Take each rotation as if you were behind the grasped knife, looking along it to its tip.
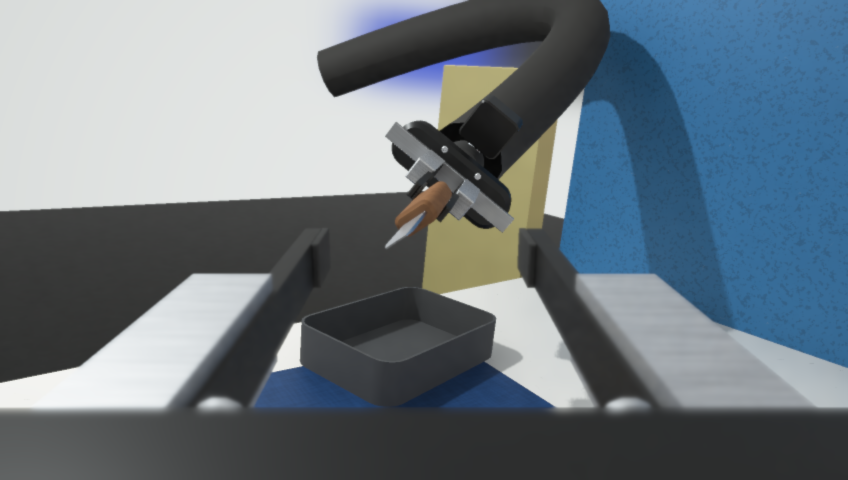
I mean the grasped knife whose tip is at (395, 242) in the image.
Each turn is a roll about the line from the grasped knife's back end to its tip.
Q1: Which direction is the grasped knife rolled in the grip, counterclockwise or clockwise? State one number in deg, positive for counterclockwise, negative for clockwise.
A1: 17
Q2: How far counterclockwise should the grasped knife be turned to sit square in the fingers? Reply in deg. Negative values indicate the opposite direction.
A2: -17
